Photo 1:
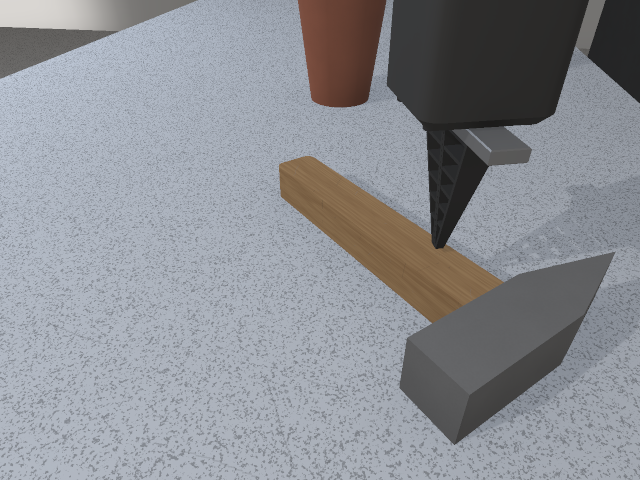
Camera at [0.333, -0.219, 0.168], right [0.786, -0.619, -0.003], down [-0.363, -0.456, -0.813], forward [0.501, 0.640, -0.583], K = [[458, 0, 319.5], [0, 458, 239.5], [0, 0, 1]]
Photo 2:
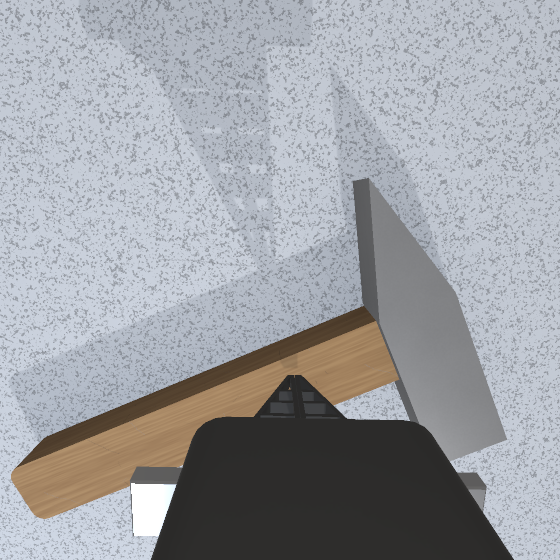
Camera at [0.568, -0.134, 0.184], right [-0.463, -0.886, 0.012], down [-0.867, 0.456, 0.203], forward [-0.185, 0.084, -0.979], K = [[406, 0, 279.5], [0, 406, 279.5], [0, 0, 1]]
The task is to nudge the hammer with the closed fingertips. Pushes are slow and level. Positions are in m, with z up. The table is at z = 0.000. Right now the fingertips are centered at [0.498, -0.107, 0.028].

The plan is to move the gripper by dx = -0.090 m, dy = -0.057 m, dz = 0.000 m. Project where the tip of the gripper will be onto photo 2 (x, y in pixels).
[501, 489]

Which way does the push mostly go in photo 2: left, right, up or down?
right

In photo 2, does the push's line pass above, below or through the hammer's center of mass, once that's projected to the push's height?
Below it

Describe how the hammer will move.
It slides, and turns counterclockwise by about 10° (seen from above).

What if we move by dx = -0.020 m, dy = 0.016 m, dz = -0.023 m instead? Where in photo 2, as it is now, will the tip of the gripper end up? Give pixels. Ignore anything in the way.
[280, 406]

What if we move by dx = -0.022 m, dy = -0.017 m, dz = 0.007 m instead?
[356, 413]
